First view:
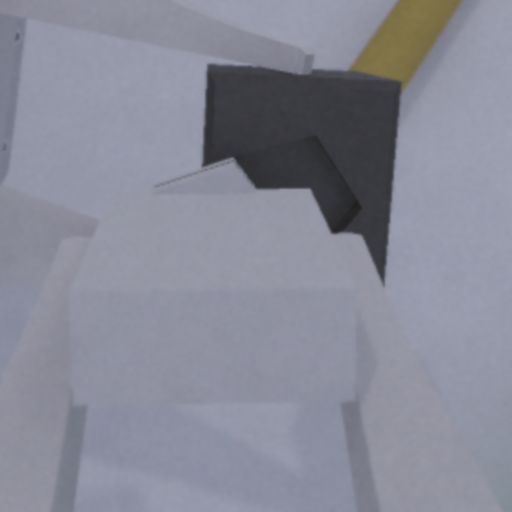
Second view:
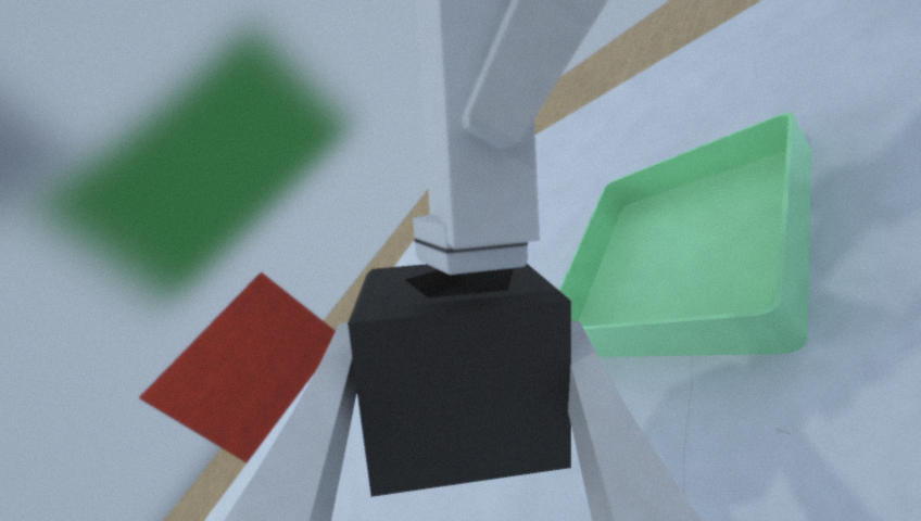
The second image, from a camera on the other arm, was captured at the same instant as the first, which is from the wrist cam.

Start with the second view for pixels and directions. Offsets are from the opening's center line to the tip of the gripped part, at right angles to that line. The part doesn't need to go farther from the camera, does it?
Yes, it does.
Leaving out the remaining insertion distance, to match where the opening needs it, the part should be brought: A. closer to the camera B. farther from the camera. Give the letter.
B
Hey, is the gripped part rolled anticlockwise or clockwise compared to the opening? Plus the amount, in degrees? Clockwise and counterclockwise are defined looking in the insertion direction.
anticlockwise, 4°
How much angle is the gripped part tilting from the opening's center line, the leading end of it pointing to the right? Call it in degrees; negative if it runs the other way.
0
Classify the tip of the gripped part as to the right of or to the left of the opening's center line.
right
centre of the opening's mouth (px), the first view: (287, 204)
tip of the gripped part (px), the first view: (211, 220)
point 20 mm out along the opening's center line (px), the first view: (300, 232)
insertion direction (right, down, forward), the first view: [-0.01, -0.13, 0.99]
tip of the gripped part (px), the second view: (476, 258)
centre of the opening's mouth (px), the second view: (461, 279)
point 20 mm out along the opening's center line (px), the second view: (456, 200)
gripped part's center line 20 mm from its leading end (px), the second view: (471, 163)
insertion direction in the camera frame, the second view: [0.06, 0.97, 0.23]
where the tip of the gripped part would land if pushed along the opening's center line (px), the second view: (478, 297)
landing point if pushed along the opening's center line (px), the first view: (211, 209)
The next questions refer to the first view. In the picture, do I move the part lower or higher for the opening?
Move it higher in the picture.
